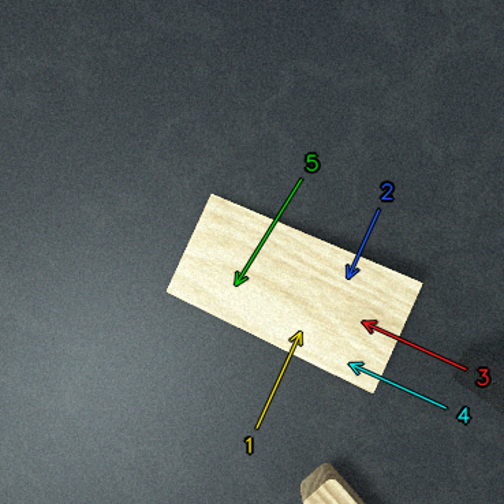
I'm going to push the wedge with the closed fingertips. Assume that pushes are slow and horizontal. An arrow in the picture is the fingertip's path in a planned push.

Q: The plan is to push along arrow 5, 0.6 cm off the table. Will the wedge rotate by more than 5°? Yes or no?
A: Yes
